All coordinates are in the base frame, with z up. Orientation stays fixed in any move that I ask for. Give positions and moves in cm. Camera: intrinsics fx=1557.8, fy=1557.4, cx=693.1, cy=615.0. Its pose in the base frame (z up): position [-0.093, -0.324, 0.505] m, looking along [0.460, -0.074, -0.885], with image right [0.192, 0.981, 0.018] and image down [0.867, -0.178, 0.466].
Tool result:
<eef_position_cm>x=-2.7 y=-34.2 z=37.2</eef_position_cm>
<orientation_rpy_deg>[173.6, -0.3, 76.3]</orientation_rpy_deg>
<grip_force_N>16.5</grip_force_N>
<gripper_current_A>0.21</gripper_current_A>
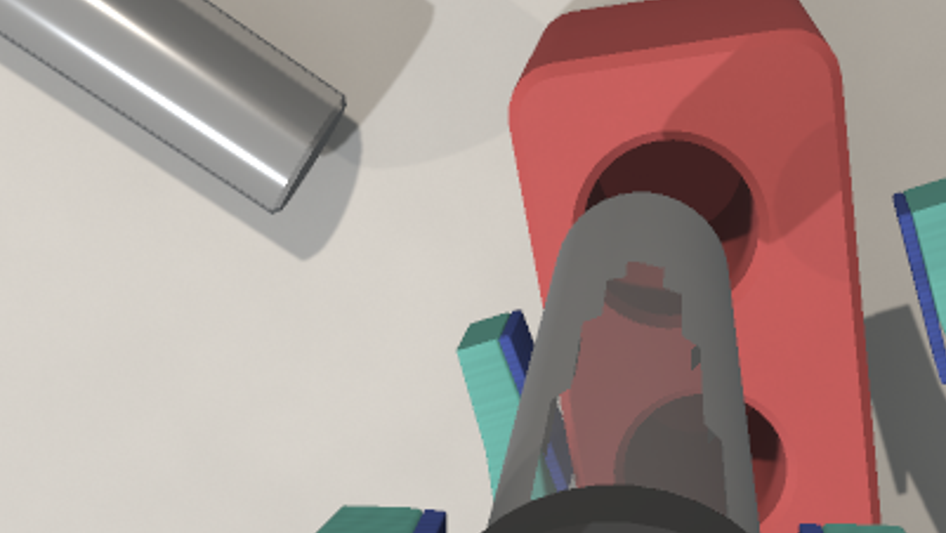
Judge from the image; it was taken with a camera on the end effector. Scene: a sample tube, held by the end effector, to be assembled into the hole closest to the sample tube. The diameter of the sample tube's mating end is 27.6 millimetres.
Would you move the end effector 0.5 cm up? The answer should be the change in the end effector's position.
x=0.0 y=0.0 z=0.5

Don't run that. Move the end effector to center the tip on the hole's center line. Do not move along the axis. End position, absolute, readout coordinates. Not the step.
x=-2.9 y=-33.7 z=37.2
